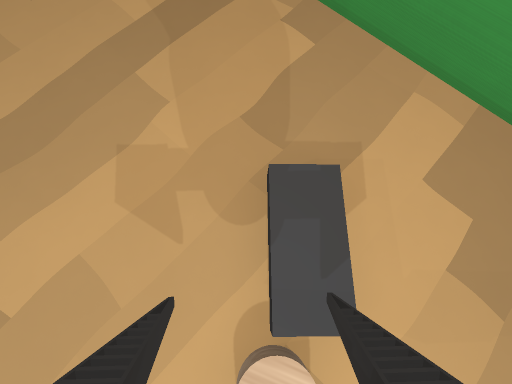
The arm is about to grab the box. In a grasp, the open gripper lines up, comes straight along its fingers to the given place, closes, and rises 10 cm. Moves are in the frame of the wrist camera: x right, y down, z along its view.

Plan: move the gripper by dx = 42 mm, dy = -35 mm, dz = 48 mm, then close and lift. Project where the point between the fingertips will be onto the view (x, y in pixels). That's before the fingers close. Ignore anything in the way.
(300, 235)

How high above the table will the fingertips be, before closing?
8 mm

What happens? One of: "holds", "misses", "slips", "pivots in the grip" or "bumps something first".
holds

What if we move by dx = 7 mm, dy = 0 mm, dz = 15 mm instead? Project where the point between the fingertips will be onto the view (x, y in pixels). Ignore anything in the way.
(261, 290)

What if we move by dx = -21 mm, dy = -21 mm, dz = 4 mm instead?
(219, 265)

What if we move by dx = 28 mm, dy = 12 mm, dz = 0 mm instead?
(292, 317)

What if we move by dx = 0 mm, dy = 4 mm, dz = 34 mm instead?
(251, 287)

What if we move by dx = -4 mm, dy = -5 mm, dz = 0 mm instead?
(245, 291)

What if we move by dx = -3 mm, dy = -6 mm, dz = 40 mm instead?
(247, 272)
